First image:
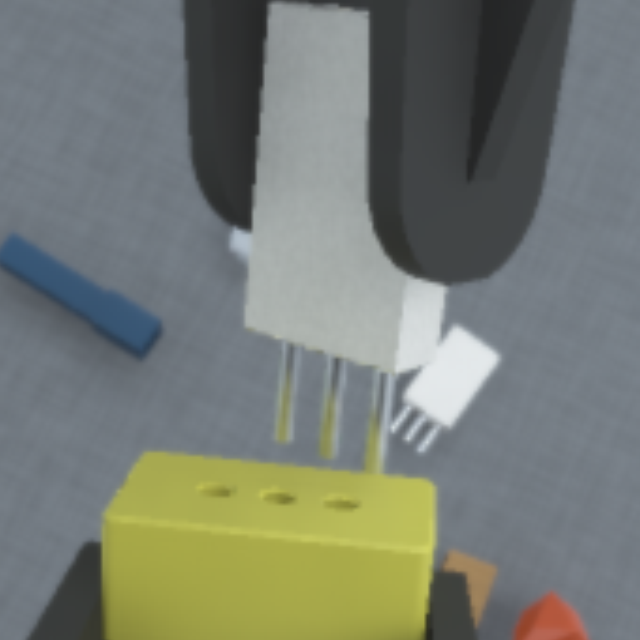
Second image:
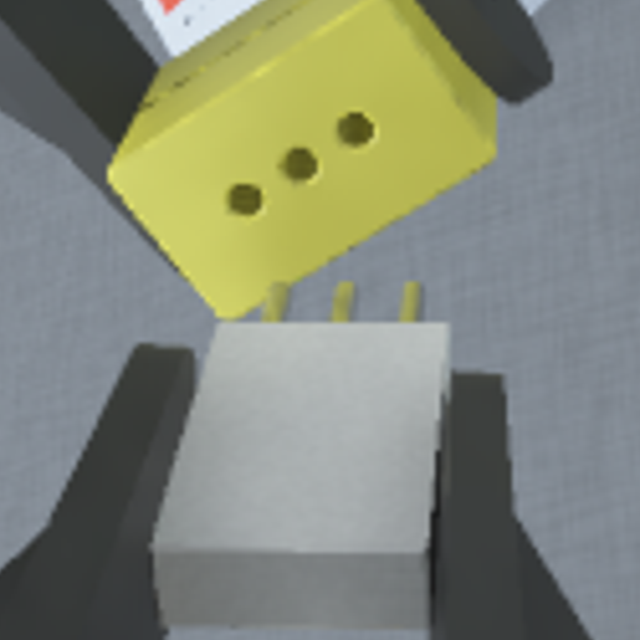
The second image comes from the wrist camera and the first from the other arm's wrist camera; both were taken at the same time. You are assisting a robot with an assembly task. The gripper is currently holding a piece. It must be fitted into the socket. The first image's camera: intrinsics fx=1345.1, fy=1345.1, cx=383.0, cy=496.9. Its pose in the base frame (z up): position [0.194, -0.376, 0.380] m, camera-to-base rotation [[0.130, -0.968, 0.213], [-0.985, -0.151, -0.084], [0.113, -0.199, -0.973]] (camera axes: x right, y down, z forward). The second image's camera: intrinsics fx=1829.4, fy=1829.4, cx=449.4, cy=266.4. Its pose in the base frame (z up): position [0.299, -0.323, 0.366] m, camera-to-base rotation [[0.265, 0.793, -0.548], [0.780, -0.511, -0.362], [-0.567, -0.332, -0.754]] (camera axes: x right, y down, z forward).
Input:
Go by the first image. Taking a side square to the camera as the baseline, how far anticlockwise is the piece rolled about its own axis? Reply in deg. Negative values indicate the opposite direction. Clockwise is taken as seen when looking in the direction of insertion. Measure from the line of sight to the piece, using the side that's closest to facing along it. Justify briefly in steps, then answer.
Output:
Across its tip, its midline runs from (275, 436) to (381, 473)
Square to the camera, that would run from (259, 447) to (394, 461)
So it's rolled about 36° clockwise
So: -36

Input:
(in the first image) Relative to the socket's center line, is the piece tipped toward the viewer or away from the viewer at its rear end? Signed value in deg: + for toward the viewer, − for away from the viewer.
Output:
-1

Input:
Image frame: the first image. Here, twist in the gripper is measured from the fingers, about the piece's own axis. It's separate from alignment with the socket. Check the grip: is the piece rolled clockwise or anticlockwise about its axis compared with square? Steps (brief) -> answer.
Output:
Across its tip, its midline runs from (275, 436) to (381, 473)
Square in the fingers, that would run from (280, 435) to (376, 475)
So it's rolled about 6° anticlockwise
So: Anticlockwise

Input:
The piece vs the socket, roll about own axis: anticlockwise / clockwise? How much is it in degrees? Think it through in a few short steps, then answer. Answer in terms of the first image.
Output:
Across its tip, its midline runs from (275, 436) to (381, 473)
Matched to the socket, that would run from (259, 446) to (394, 462)
So it's rolled about 33° clockwise
So: 33 deg clockwise

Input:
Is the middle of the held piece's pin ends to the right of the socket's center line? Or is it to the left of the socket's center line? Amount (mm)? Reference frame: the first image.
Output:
3.8 mm right

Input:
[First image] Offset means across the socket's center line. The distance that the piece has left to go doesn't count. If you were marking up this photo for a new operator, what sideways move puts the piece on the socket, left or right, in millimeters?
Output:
Left, 3.8 mm

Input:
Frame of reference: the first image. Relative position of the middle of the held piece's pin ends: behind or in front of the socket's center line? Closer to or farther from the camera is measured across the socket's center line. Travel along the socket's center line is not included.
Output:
Behind

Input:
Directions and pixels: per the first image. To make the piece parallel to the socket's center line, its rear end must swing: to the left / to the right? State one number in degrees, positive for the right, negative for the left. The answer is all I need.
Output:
-1

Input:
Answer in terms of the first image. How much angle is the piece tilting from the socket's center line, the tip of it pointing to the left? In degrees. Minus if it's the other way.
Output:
1
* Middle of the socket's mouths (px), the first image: (278, 495)
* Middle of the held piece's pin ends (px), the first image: (326, 454)
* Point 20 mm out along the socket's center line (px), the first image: (295, 252)
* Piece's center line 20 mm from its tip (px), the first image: (350, 229)
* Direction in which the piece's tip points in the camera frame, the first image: [-0.11, 0.93, 0.36]
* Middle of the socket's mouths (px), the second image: (299, 166)
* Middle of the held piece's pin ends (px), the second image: (348, 293)
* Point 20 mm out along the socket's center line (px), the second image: (267, 287)
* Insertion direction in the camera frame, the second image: [0.03, -0.44, 0.90]
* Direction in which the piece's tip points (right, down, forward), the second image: [0.04, -0.45, 0.89]
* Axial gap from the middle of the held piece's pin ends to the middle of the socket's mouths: 0.2 mm
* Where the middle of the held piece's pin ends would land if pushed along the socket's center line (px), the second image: (348, 291)
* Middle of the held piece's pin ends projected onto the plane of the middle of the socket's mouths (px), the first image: (326, 457)

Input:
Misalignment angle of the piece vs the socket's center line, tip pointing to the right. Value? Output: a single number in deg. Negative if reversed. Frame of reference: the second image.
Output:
0
